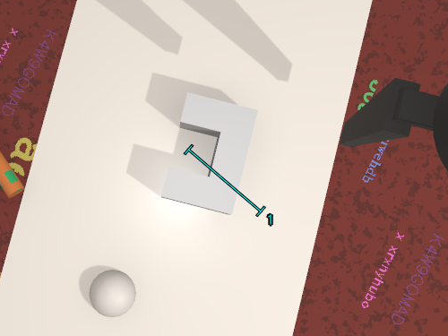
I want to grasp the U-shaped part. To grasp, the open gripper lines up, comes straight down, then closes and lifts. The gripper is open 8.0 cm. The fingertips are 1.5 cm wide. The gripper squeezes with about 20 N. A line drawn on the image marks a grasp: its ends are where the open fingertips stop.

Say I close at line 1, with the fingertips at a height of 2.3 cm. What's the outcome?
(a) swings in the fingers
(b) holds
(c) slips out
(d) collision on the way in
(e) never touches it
b
